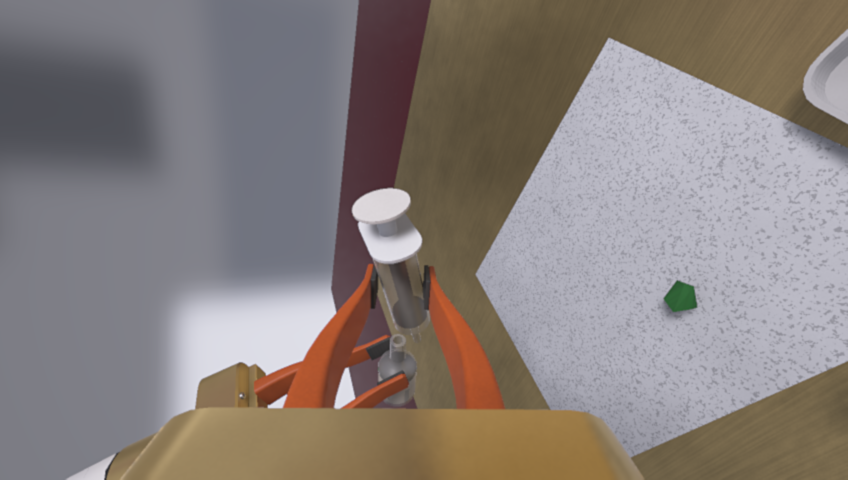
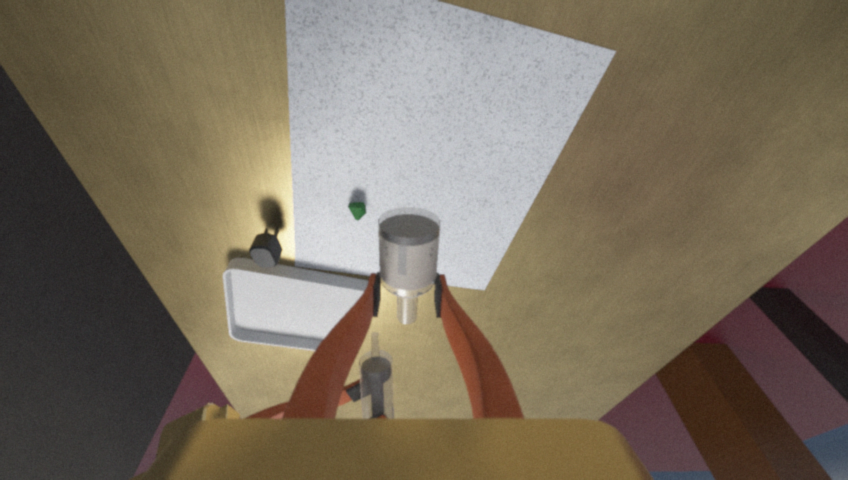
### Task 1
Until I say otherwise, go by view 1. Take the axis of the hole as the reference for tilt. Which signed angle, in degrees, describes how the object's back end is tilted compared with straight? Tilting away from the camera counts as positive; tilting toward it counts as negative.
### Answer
-3°
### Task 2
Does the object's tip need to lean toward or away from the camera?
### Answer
It needs to lean toward the camera.
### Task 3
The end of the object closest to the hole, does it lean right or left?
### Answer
It leans right.
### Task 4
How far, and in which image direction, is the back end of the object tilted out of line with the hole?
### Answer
12° to the left
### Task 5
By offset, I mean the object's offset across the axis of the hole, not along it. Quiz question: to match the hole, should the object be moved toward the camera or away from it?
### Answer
Away from it
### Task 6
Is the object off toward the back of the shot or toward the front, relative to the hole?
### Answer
Toward the front
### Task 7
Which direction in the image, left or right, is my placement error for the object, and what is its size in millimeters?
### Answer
Right, 12.8 mm
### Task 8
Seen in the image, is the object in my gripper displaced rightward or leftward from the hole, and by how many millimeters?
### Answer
Rightward, 12.8 mm
